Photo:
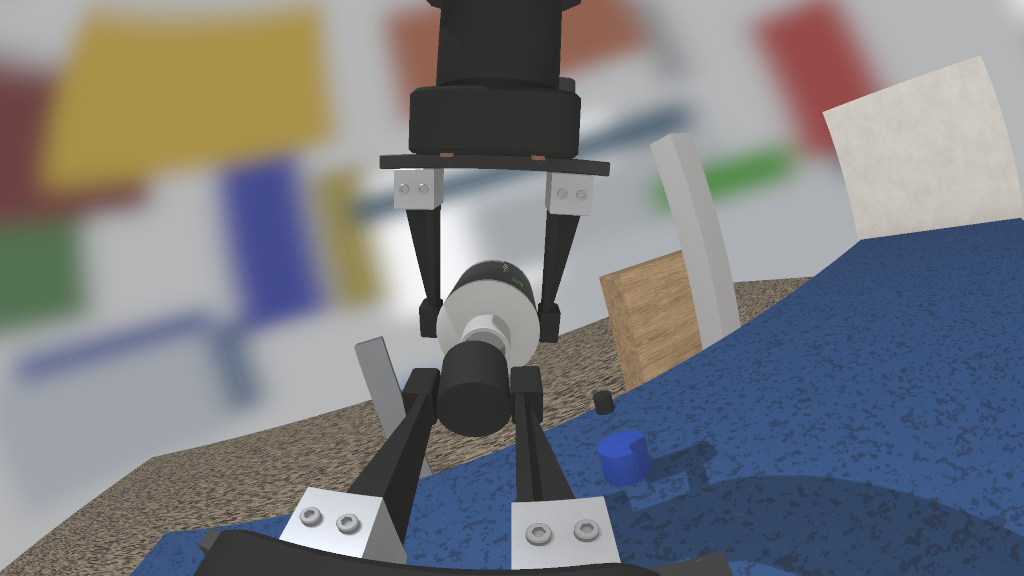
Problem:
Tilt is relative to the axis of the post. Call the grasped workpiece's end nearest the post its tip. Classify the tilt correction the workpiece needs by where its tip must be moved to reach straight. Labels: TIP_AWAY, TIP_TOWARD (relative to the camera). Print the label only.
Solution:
TIP_AWAY
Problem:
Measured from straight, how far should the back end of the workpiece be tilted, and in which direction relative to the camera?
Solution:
9.2°, toward the camera
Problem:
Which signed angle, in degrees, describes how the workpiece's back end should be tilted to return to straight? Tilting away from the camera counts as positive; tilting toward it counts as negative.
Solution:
-9.2°
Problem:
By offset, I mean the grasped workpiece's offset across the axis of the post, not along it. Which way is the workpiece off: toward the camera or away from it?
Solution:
Away from the camera, 1.5 mm.
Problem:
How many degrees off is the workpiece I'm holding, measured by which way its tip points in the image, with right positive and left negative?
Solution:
-5.9°
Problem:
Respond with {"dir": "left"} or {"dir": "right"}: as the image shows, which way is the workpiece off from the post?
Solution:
{"dir": "left"}
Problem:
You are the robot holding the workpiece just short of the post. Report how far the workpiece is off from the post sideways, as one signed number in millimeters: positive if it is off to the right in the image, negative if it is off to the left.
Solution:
-2.2 mm
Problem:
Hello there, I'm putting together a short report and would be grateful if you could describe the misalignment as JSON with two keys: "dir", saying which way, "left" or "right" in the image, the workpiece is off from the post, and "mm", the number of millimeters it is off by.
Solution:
{"dir": "left", "mm": 2.2}
